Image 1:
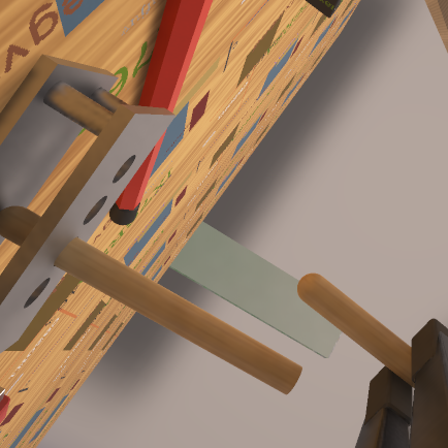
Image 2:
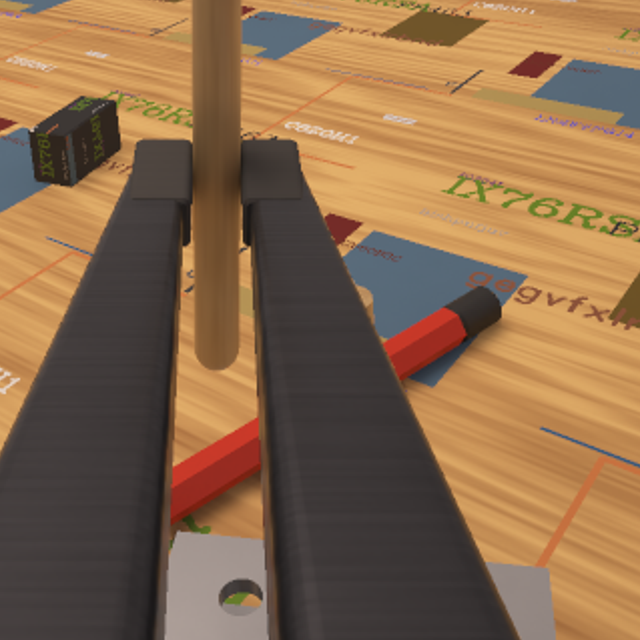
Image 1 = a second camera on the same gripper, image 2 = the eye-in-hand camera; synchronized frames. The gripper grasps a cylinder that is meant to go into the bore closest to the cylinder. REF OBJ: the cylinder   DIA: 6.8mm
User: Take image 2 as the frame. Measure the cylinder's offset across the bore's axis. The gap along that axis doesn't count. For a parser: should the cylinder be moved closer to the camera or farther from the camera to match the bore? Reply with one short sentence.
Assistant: It should be moved farther from the camera.
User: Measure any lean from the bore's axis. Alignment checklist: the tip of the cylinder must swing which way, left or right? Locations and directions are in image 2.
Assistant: right
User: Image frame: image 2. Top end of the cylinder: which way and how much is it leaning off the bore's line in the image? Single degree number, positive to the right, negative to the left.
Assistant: 5°
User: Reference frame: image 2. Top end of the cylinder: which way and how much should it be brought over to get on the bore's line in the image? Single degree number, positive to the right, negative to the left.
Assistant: -5°
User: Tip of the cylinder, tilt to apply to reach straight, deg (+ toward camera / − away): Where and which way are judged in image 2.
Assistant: 5°
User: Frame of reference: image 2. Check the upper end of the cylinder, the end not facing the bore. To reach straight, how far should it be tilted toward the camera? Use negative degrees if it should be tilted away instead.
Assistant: -5°
